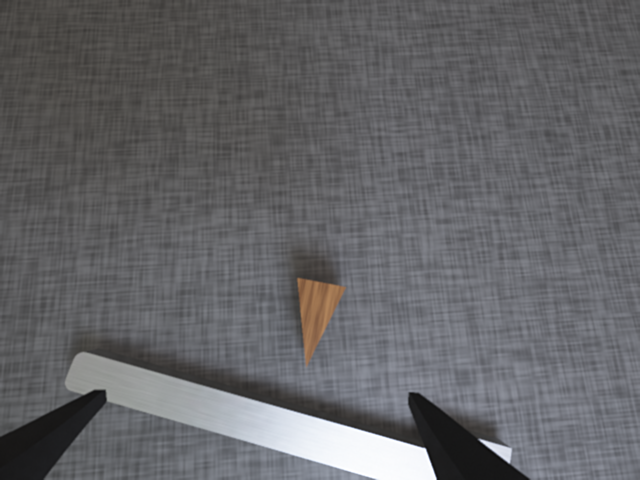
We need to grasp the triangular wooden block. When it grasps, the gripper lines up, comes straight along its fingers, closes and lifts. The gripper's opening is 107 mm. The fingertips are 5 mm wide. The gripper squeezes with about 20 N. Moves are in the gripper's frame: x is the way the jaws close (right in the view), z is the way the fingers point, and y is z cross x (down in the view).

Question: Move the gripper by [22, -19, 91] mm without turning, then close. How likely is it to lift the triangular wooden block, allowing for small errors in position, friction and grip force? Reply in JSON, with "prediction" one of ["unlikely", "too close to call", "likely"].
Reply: {"prediction": "unlikely"}
